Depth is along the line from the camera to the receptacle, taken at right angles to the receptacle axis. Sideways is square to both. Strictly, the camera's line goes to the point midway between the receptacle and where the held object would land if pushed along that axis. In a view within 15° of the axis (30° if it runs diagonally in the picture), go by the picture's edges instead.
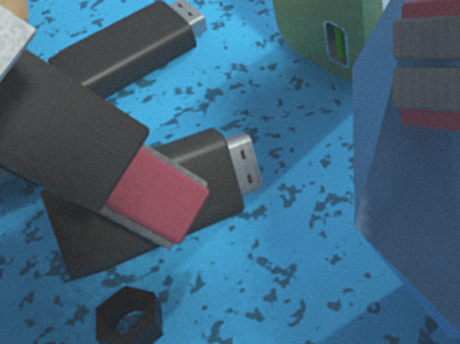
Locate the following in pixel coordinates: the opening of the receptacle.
(336, 44)
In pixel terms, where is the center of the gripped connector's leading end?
(252, 159)
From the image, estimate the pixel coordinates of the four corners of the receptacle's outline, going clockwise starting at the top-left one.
(325, 20), (344, 30), (348, 67), (329, 57)
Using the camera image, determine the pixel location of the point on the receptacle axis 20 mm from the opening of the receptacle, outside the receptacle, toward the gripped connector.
(288, 84)
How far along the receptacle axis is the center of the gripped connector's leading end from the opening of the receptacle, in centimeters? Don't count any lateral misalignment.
4.4 cm
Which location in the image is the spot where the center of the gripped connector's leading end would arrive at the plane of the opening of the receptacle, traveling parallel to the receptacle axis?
(365, 59)
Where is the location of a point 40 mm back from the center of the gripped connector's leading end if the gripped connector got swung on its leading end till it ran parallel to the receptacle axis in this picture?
(116, 280)
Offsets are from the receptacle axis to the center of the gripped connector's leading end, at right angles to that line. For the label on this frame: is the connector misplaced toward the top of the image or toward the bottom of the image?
Bottom
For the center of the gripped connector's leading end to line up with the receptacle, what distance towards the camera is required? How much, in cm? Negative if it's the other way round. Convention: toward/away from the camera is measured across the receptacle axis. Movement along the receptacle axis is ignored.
-0.7
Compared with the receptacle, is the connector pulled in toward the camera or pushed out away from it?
Pulled in
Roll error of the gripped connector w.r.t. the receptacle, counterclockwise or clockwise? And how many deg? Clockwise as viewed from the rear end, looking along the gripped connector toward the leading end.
Counterclockwise, 31°
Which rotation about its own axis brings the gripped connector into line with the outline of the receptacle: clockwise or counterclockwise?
Clockwise
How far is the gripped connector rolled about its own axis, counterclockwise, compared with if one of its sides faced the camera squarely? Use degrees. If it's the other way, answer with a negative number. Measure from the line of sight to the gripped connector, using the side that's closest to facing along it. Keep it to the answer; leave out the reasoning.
-18
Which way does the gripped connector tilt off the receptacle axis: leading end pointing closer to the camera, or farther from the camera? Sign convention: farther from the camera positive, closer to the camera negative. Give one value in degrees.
-4
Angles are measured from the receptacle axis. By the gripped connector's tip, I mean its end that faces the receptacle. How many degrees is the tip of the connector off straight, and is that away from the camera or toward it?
4°, toward the camera
